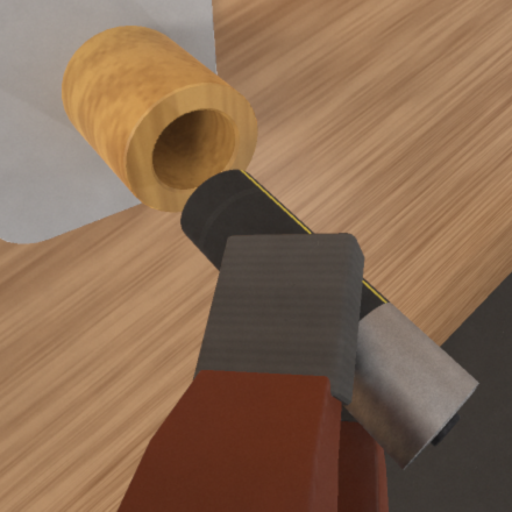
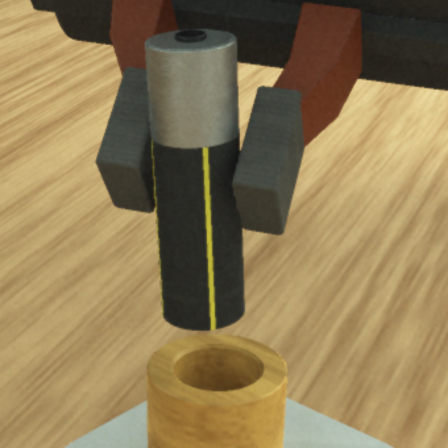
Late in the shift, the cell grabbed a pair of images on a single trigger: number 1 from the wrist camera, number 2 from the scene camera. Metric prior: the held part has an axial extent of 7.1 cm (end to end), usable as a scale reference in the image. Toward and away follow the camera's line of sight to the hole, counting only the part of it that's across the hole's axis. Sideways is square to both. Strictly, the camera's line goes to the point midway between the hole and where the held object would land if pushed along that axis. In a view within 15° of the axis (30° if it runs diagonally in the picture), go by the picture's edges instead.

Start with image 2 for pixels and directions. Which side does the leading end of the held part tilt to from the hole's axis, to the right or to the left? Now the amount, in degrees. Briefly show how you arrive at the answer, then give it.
Leading end at [203, 312]
50 mm back along its center line: [194, 123]
If it were straight, that would be at [207, 123]
The difference has a component of 13.2 px to the left
At about 4.26 px/mm, that's 13.2 / 4.26 = 3.1 mm
Its back end leans asin(3.1 / 50) = 4° that way, so its leading end points to the right
Answer: 4° right
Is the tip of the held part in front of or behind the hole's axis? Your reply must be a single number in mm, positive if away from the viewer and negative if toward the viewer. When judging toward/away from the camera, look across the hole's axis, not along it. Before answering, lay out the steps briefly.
Image 2: leading end at [203, 312], hole at [217, 366]
Image 1: leading end at [219, 205], hole at [198, 153]
Let g be the gap along the axis, d the offset away from image 2's camera, and s the offset to the right in image 2
s ≈ -3.8 mm
In image 2 it looks 13.6 mm out along the axis: 0.86 g + 0.5 d = 13.6
In image 1 it looks 5.6 mm across the axis (down is positive): 0.99 d + 0.15 s = 5.6
Solving: g = 12.2 mm, d = 6.2 mm
Answer: +6.2
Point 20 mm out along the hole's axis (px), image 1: [245, 198]
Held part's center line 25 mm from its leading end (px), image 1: [286, 271]
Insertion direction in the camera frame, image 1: [-0.69, -0.59, 0.43]
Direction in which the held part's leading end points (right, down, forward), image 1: [-0.70, -0.61, 0.37]
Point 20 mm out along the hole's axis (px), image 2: [219, 296]
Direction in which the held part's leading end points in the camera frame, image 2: [0.05, 0.90, 0.43]
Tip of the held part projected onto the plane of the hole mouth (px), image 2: [202, 354]
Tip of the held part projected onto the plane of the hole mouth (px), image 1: [192, 178]
